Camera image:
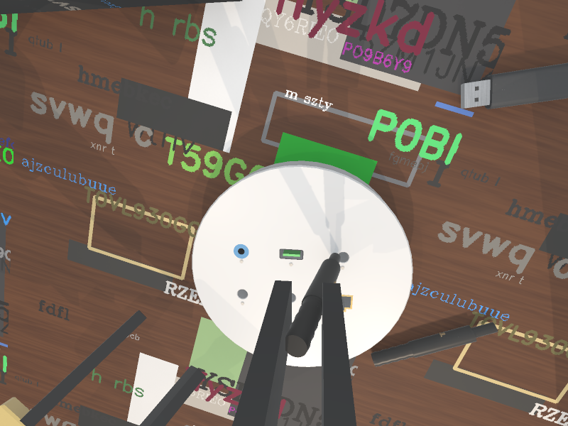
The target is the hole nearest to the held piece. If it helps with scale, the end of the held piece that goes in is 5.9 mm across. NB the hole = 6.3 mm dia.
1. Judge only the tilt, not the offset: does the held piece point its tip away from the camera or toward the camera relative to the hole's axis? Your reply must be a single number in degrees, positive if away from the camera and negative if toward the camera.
3
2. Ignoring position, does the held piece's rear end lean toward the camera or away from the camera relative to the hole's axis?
Toward
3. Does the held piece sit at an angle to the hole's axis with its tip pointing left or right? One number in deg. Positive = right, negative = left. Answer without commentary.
12
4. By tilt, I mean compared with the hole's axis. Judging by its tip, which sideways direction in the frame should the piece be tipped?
Left
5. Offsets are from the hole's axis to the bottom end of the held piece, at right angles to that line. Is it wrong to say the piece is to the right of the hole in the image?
Yes
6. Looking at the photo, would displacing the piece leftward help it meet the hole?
No
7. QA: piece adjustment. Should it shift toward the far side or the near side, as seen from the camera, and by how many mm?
Far side, 1.5 mm
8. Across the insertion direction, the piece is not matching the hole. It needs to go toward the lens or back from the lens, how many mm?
Back from the lens, 1.5 mm.
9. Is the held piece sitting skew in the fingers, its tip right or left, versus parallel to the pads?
Right
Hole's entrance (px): [343, 257]
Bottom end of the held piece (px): [335, 257]
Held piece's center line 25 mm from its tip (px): [326, 277]
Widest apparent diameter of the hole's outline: 12 px
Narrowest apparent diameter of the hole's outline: 10 px
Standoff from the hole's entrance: 2.6 mm
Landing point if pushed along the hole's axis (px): [335, 255]
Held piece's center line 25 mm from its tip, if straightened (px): [337, 279]
